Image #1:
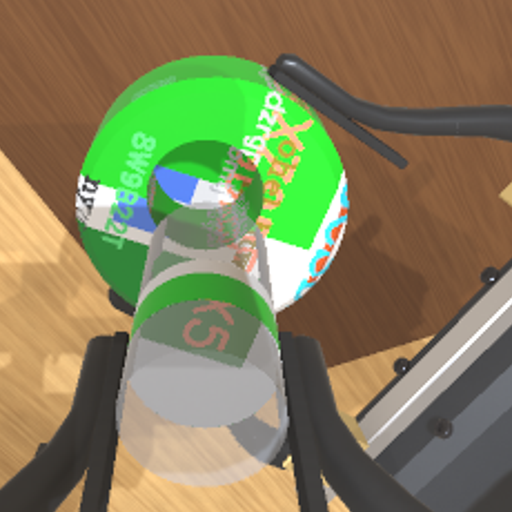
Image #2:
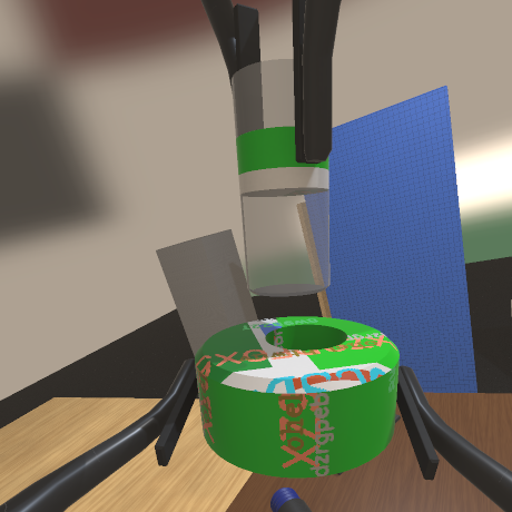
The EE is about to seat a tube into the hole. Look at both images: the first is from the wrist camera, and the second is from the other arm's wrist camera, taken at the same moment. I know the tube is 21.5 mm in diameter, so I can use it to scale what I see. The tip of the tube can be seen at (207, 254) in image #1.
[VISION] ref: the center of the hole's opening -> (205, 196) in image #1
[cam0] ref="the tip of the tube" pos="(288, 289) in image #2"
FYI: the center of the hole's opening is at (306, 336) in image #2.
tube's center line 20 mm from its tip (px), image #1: (205, 309)
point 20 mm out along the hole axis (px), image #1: (205, 239)
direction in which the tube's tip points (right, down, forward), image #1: [0.08, -0.46, 0.89]
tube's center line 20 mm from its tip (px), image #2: (285, 209)
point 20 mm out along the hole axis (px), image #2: (304, 264)
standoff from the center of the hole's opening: 14.2 mm
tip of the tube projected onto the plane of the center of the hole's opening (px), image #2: (290, 340)
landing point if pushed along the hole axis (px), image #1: (206, 223)
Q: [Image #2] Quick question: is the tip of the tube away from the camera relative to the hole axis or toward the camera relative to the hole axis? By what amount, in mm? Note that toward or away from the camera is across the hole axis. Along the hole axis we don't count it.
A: toward, 3.6 mm
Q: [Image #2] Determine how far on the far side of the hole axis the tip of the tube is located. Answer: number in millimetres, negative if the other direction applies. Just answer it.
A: -3.6
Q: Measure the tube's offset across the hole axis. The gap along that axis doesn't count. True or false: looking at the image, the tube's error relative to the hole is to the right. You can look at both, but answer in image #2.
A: False
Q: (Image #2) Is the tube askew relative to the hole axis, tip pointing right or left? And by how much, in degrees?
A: right, 1°
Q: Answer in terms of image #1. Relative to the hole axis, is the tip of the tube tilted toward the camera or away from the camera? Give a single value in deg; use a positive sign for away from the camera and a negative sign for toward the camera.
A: 0
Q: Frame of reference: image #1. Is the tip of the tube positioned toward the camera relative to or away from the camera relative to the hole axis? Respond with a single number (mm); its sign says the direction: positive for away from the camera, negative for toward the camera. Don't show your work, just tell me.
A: 5.7
